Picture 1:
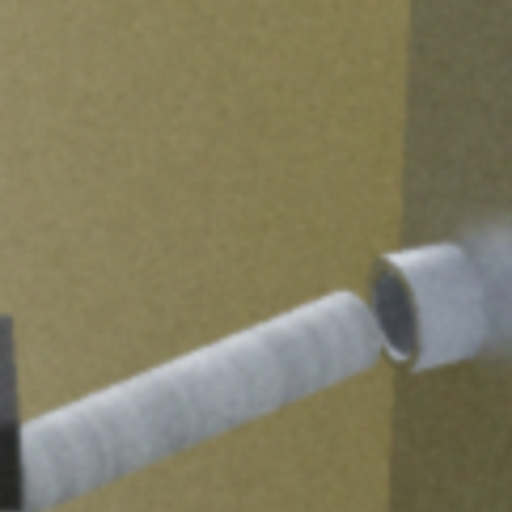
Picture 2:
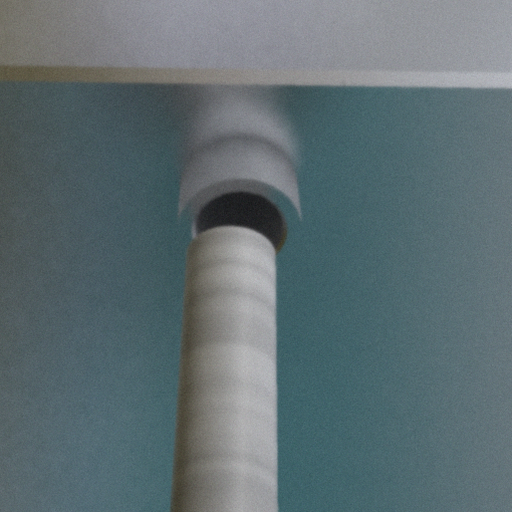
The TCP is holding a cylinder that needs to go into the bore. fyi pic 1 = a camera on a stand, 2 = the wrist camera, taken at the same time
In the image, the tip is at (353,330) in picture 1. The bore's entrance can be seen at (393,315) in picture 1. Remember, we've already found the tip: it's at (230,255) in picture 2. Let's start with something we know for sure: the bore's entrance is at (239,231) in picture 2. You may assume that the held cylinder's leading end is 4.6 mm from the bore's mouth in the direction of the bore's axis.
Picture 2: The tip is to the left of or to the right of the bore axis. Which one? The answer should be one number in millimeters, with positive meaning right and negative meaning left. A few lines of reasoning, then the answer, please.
Tip at (230,255), bore at (239,231)
Gap along the axis ≈ 4.6 mm
Pushed straight in, it lands at (230,228)
Its miss has a component of 9.1 px left
Scale that way ≈ 10.1 px/mm
Offset = 9.1 / 10.1 = 0.9 mm
Answer: -0.9

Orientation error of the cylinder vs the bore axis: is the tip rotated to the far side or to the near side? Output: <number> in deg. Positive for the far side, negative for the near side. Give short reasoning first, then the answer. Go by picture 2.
Tip at (230,255)
20 mm back along its center line: (225,440)
If it were straight, that would be at (232,403)
The difference has a component of 41.1 px to the far side
At about 8.83 px/mm, that's 41.1 / 8.83 = 4.7 mm
Its tail end leans asin(4.7 / 20) = 14° that way, so its tip points to the near side
Answer: -14

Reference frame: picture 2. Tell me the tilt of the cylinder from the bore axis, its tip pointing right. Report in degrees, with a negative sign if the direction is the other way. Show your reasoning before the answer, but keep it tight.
Tip at (230,255)
20 mm back along its center line: (225,440)
If it were straight, that would be at (232,403)
The difference has a component of 7.7 px left
At about 12.25 px/mm, that's 7.7 / 12.25 = 0.6 mm
Its tail end leans asin(0.6 / 20) = 2° that way, so its tip points right
Answer: 2

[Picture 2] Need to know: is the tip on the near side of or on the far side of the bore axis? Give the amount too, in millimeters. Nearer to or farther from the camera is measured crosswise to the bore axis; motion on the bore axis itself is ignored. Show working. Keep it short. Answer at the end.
Picture 2: tip at (230,255), bore at (239,231)
Picture 1: tip at (353,330), bore at (393,315)
Let g be the gap along the axis, d the offset away from picture 2's camera, and s the offset to the right in picture 2
s ≈ -0.9 mm
In picture 2 it looks 2.3 mm out along the axis: 0.57 g + 0.82 d + 0.01 s = 2.3
In picture 1 it looks 4.4 mm out along the axis: 0.9 g - 0.37 d - 0.22 s = 4.4
Solving: g = 4.5 mm, d = -0.3 mm
Answer: Near side, 0.3 mm
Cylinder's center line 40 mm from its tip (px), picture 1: (42,464)
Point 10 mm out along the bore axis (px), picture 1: (308,334)
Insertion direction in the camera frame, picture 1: [0.91, -0.18, 0.38]
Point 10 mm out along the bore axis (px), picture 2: (241,293)
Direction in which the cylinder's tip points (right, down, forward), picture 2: [0.02, -0.74, 0.68]
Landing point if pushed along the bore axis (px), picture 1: (391,321)
